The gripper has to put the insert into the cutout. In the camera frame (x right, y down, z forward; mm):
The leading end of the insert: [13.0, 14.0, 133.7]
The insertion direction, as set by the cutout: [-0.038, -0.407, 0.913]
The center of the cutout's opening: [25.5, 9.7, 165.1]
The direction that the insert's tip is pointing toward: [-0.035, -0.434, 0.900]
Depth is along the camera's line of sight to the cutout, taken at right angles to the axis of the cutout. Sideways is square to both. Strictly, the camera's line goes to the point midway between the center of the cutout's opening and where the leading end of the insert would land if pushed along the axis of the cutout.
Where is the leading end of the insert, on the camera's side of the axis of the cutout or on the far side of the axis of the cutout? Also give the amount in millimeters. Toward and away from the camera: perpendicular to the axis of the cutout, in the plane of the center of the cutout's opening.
12.7 mm to the camera's side
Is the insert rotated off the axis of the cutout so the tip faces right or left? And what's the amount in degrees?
1° right
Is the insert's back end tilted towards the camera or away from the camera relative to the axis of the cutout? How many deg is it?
2° away
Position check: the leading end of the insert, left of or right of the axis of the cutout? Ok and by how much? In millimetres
10.0 mm left
